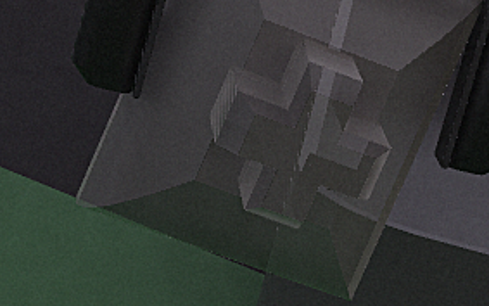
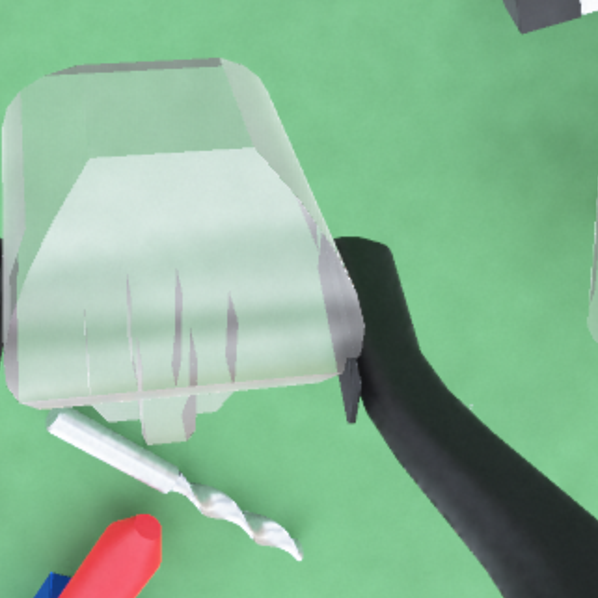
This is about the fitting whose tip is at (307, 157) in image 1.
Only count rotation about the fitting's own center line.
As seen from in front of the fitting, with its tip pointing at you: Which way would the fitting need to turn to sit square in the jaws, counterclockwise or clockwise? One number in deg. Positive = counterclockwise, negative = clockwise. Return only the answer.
+8

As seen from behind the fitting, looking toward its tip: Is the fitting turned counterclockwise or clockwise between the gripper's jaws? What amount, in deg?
counterclockwise, 8°

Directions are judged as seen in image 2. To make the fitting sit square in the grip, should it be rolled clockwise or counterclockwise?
clockwise
